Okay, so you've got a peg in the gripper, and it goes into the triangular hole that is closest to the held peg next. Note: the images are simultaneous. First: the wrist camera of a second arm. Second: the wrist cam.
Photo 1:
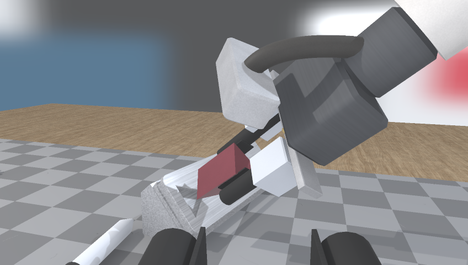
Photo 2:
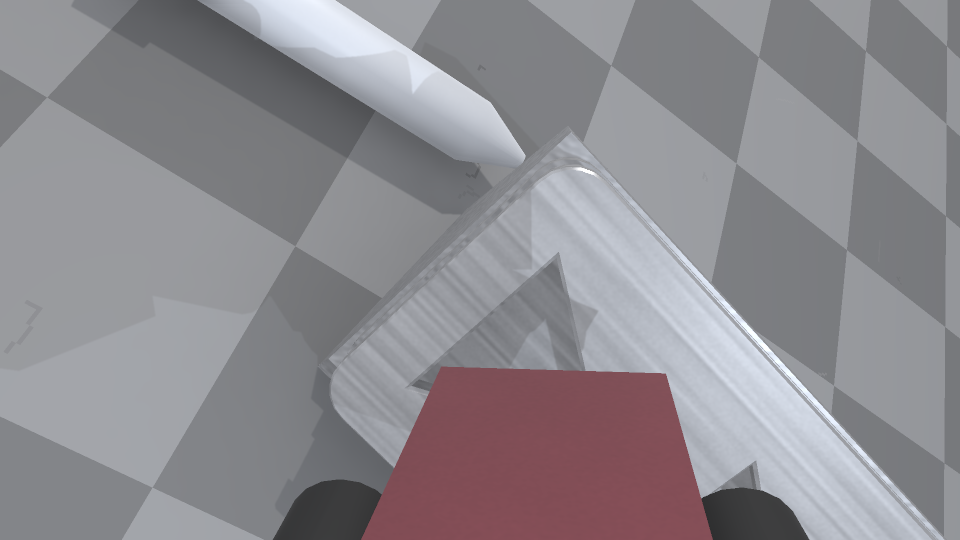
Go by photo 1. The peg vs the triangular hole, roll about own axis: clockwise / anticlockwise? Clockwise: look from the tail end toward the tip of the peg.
Clockwise
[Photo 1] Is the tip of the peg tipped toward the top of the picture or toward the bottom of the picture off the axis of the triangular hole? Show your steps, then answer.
Tip at (205, 187)
50 mm back along its center line: (242, 162)
If it were straight, that would be at (241, 159)
The difference has a component of 2.4 px toward the bottom of the picture
At about 1.19 px/mm, that's 2.4 / 1.19 = 2.0 mm
Its tail end leans asin(2.0 / 50) = 2° that way, so its tip points toward the top of the picture
Answer: Up
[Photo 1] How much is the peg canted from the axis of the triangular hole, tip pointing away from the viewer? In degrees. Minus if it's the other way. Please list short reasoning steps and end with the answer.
Tip at (205, 187)
50 mm back along its center line: (242, 162)
If it were straight, that would be at (241, 159)
The difference has a component of 1.0 px toward the viewer
At about 0.64 px/mm, that's 1.0 / 0.64 = 1.6 mm
Its tail end leans asin(1.6 / 50) = 2° that way, so its tip points away from the viewer
Answer: +2
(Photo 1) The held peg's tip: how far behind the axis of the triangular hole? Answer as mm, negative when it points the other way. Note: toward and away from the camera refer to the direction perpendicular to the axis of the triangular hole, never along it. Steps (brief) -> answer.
Photo 1: tip at (205, 187), triangular hole at (192, 197)
Photo 2: tip at (551, 428), triangular hole at (521, 365)
Let g be the gap along the axis, d the offset away from photo 1's camera, and s the offset downward in photo 1
s ≈ -0.4 mm
In photo 1 it looks 15.1 mm out along the axis: 0.73 g + 0.68 d = 15.1
In photo 2 it looks 5.1 mm across the axis (right is positive): 0.79 d - 0.61 s = 5.1
Solving: g = 15.0 mm, d = 6.1 mm
Answer: +6.1
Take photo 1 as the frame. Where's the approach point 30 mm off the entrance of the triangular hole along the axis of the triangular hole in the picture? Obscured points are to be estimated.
(212, 182)
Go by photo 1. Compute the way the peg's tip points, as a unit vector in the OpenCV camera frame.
[-0.66, 0.51, 0.55]
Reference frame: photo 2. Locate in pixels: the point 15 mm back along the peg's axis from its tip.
(546, 483)
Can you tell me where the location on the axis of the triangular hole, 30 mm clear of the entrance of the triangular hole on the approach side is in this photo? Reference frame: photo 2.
(514, 455)
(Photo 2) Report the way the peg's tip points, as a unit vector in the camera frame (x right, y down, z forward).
[0.14, -0.27, 0.95]
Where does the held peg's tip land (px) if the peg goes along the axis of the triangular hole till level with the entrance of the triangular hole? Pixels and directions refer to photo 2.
(549, 387)
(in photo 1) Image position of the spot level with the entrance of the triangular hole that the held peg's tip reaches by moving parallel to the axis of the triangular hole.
(195, 194)
